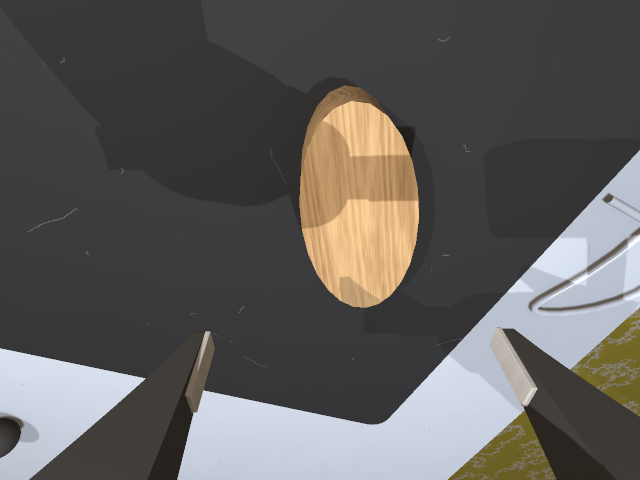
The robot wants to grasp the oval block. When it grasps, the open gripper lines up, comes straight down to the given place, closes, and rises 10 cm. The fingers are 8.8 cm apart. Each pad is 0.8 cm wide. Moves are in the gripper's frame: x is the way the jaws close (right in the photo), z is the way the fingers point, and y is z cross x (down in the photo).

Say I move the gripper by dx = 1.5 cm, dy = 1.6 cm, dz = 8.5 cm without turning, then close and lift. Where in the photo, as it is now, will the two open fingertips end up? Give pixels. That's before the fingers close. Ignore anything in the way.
(282, 234) and (443, 233)

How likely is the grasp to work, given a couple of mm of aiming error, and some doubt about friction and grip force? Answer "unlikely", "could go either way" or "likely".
unlikely

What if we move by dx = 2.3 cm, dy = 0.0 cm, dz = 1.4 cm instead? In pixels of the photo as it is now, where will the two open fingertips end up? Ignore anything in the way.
(288, 306) and (539, 303)
